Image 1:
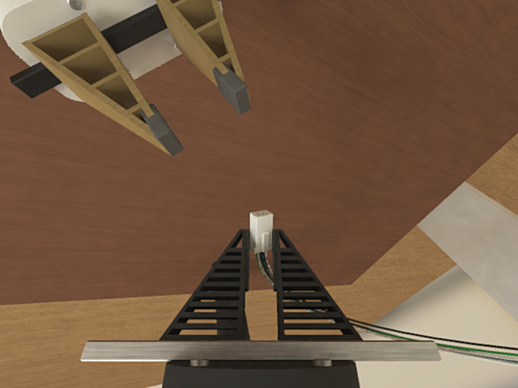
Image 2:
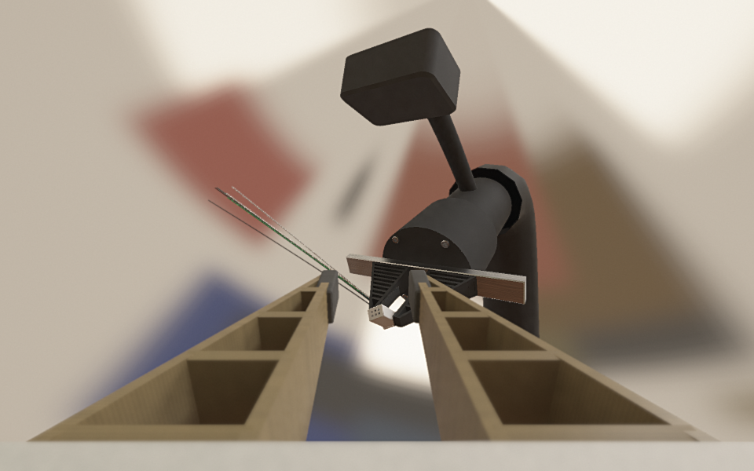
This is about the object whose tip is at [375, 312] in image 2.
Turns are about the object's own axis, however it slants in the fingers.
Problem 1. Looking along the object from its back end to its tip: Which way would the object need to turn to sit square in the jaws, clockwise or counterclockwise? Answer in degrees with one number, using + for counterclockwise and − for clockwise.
+31
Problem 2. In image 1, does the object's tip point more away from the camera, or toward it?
Toward
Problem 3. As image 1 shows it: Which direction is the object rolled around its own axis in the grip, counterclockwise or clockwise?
Counterclockwise
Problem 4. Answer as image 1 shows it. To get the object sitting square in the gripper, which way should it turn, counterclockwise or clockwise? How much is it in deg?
Clockwise, 31 deg
